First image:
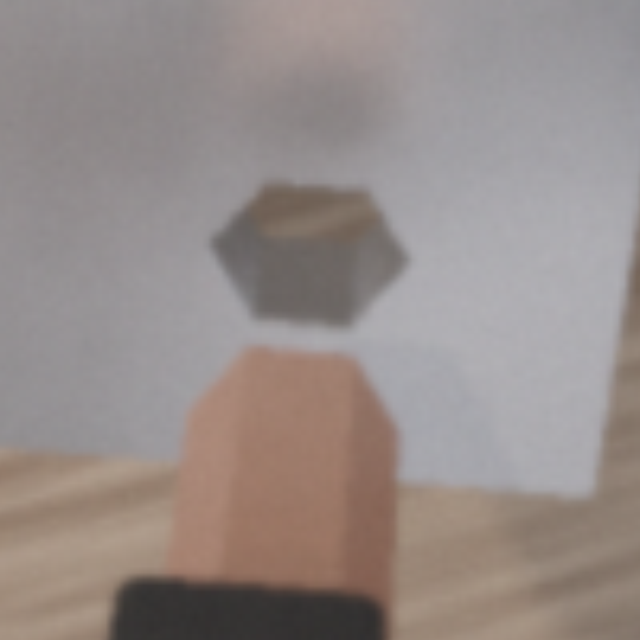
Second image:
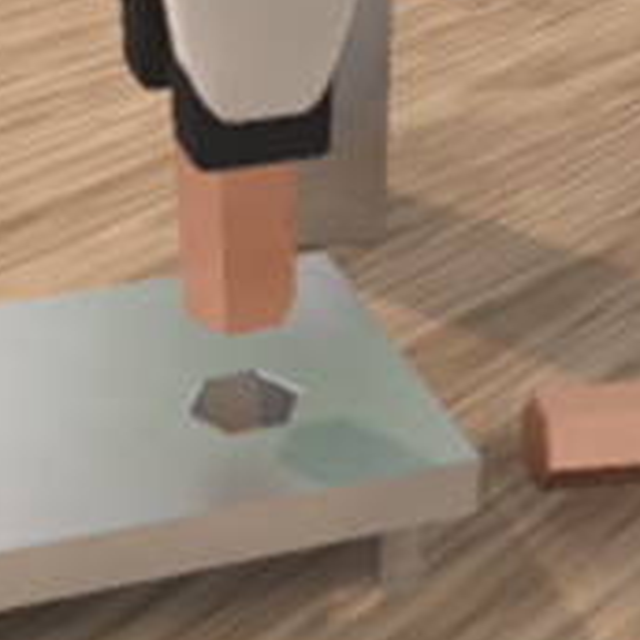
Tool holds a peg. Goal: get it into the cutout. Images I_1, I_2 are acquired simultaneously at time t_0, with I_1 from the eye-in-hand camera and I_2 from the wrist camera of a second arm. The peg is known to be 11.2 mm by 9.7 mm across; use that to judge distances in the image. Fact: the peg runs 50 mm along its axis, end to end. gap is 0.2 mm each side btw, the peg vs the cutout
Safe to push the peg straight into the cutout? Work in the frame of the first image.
Yes. It's lined up and straight, so push it straight in.
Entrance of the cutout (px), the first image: (309, 258)
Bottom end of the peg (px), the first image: (294, 412)
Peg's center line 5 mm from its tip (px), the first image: (287, 495)
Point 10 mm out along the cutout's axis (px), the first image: (297, 405)
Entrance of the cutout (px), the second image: (244, 401)
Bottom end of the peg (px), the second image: (240, 308)
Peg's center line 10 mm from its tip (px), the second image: (237, 213)
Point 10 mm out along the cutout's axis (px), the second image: (241, 313)
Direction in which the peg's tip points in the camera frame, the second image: [0.03, 0.82, 0.57]
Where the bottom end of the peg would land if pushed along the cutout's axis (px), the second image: (242, 400)
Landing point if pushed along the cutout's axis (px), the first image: (307, 257)
